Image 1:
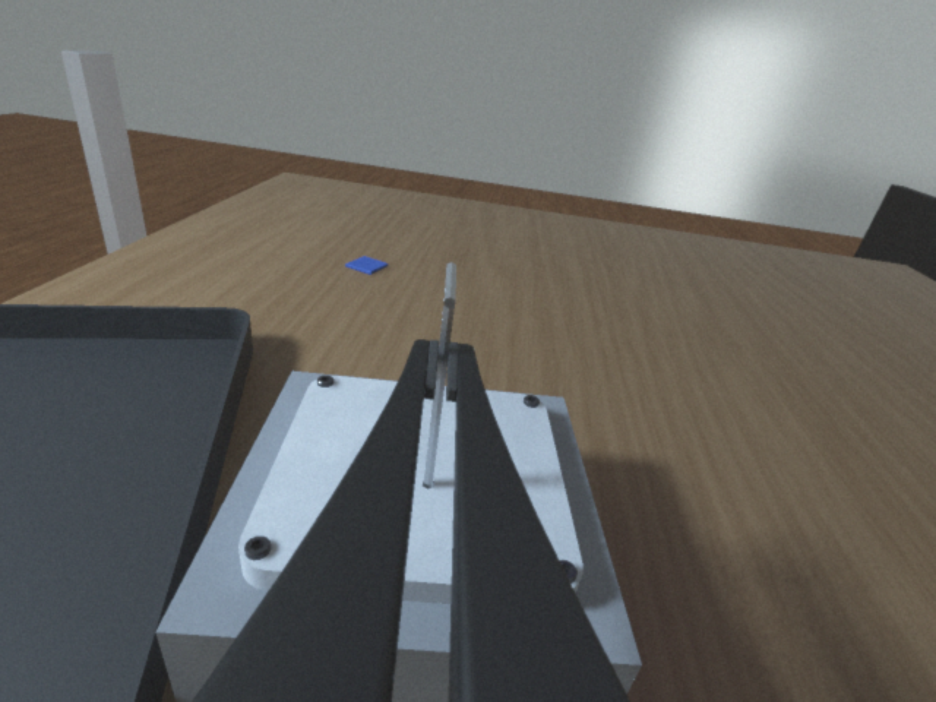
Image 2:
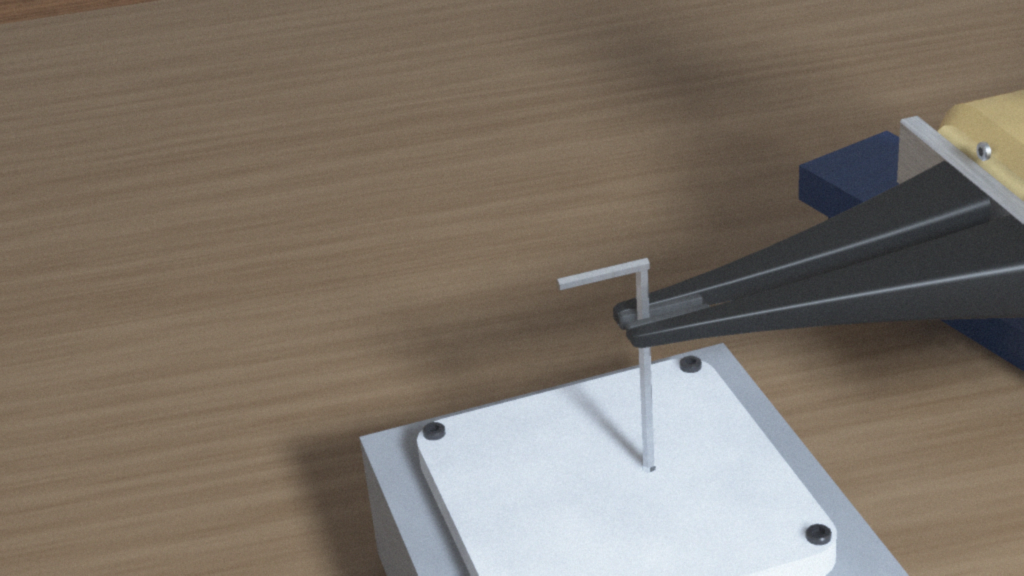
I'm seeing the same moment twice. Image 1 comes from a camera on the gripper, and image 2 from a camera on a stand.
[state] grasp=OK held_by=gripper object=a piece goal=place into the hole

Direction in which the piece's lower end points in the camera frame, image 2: [0.07, 0.84, 0.53]
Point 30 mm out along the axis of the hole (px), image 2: (644, 372)
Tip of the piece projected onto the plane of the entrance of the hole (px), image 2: (649, 468)
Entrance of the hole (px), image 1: (428, 484)
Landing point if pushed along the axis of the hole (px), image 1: (427, 484)
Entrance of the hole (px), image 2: (648, 467)
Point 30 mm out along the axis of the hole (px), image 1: (437, 403)
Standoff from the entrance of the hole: 1.1 mm
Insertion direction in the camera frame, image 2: [0.08, 0.84, 0.53]

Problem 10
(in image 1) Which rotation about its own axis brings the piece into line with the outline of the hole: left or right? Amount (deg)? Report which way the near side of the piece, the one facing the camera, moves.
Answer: Unclear from this view: probably between 23° left and 6° right. I'd look again from closer, or from another side.
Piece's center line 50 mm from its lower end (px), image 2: (642, 300)
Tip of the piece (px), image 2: (648, 464)
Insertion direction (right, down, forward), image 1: [-0.12, 0.86, 0.50]
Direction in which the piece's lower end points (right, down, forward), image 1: [-0.12, 0.86, 0.50]
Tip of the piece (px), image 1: (428, 481)

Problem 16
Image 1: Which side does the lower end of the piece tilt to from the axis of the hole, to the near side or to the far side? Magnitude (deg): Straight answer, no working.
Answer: Far side, 1°

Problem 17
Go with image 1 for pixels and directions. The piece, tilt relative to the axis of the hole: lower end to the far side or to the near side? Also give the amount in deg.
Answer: Far side, 1°
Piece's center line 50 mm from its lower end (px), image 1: (445, 336)
